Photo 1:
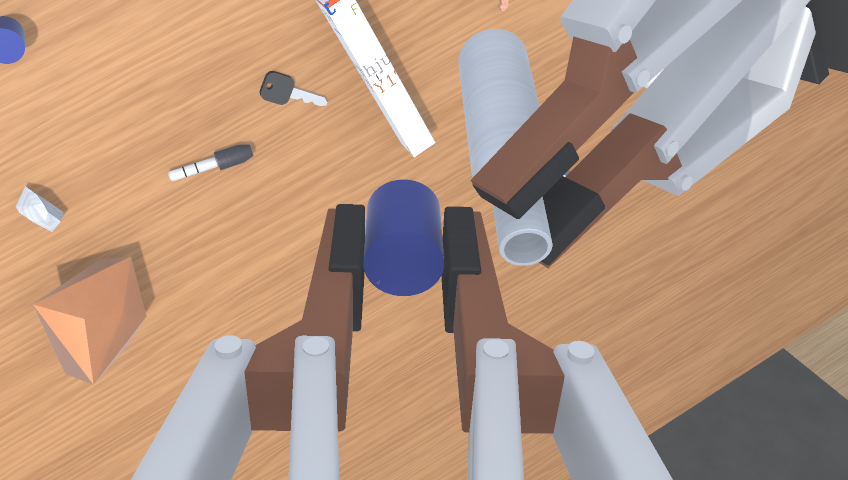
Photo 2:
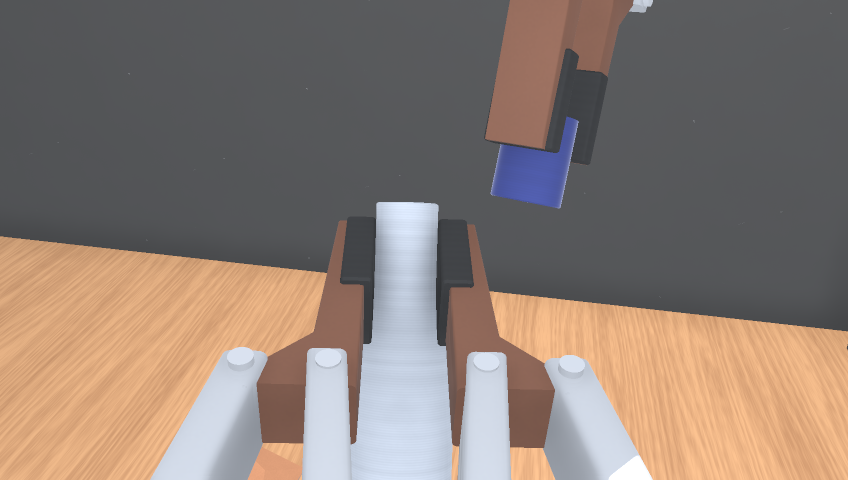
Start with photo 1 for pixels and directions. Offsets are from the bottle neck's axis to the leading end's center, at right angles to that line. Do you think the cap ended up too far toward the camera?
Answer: Yes

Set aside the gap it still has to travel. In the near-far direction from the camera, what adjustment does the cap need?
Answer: Move it farther from the camera.

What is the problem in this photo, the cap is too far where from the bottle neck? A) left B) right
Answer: A

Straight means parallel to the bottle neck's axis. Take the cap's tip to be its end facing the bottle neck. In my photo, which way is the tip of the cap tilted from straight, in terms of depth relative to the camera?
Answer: Away from the camera
